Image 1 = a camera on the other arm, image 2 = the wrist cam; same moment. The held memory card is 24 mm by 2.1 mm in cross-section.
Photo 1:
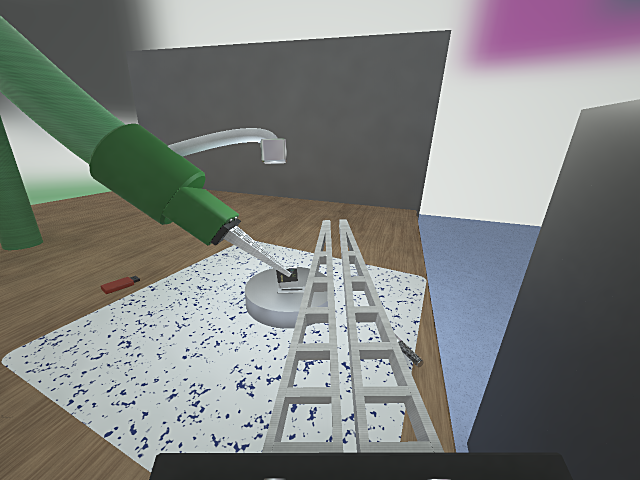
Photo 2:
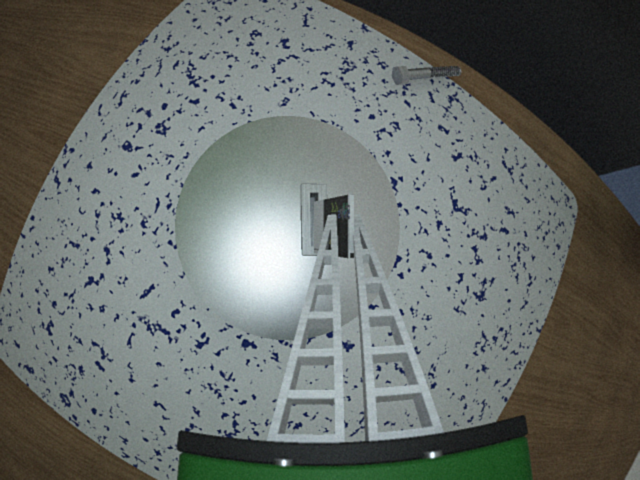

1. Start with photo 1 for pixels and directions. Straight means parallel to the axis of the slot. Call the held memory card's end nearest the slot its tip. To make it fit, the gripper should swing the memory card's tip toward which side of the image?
Left

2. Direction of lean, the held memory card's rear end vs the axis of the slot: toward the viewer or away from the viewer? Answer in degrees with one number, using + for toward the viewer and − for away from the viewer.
16

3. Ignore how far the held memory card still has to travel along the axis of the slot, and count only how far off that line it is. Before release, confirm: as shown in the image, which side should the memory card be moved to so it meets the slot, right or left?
Right

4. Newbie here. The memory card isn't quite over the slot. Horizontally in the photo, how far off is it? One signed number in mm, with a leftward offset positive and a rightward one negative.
+4.4 mm

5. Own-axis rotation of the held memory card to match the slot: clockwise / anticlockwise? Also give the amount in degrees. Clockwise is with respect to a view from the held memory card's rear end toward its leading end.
0°

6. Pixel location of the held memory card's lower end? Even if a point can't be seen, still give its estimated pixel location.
(288, 287)

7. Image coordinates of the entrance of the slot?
(292, 289)

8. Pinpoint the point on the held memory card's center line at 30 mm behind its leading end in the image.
(286, 269)

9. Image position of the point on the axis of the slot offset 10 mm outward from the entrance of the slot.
(292, 282)

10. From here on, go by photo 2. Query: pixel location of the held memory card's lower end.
(315, 227)

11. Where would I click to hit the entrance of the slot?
(314, 219)

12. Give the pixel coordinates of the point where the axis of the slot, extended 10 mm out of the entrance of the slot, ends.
(317, 216)

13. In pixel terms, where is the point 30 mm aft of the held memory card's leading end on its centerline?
(349, 226)

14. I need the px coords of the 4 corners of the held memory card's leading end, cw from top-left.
(313, 201), (317, 201), (317, 253), (313, 253)

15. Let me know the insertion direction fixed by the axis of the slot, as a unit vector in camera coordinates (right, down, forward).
[-0.16, 0.06, 0.98]

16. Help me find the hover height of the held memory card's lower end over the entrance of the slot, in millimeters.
3.4 mm

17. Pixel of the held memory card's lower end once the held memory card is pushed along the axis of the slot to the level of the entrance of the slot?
(314, 228)

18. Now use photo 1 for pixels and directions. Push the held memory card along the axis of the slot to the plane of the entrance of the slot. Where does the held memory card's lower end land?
(288, 289)

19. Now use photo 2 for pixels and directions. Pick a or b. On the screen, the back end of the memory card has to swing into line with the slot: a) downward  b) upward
b

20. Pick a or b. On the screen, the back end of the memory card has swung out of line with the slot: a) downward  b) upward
a
